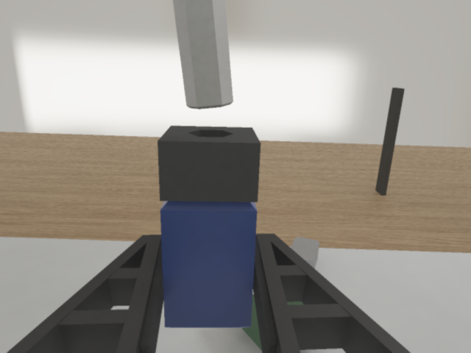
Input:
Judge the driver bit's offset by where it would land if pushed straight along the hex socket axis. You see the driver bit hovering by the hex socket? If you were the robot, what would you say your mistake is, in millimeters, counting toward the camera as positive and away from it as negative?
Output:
+5.0 mm

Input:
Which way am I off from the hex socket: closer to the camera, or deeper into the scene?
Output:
Closer to the camera.

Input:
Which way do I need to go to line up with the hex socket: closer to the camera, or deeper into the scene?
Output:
Deeper into the scene.

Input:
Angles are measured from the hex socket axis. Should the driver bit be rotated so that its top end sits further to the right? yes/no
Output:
yes
